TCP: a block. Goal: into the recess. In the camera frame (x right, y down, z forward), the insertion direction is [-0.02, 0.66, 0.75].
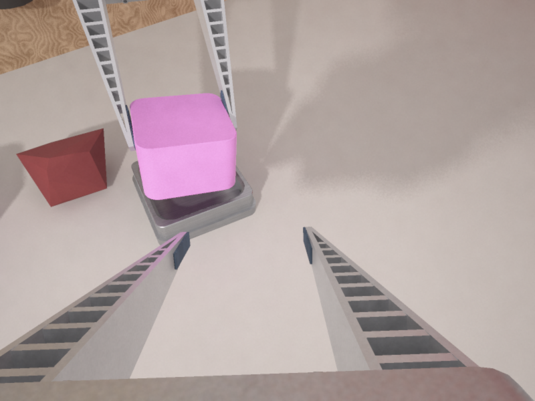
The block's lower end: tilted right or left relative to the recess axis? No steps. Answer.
left

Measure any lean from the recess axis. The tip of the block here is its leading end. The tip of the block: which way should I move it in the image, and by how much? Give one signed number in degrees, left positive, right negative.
-4°

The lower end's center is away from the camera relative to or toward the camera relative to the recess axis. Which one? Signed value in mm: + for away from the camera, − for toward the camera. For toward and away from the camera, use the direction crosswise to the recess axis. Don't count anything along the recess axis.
-1.2

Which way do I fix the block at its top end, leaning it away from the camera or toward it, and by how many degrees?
Toward the camera, 4°

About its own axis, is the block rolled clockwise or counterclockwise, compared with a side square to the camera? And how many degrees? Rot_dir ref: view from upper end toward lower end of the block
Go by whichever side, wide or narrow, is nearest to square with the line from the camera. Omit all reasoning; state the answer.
counterclockwise, 7°

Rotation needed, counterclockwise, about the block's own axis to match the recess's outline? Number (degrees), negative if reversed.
10

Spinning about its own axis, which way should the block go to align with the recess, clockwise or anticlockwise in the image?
It should go anticlockwise.

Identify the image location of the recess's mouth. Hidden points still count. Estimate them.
(190, 177)

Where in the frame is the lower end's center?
(185, 167)

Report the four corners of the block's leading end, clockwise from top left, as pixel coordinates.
(137, 147), (218, 138), (238, 188), (145, 202)

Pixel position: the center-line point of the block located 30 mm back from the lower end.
(182, 128)

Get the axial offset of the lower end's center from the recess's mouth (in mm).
11.3 mm

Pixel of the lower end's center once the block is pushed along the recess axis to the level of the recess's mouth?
(188, 179)

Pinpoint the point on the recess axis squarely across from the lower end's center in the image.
(188, 165)
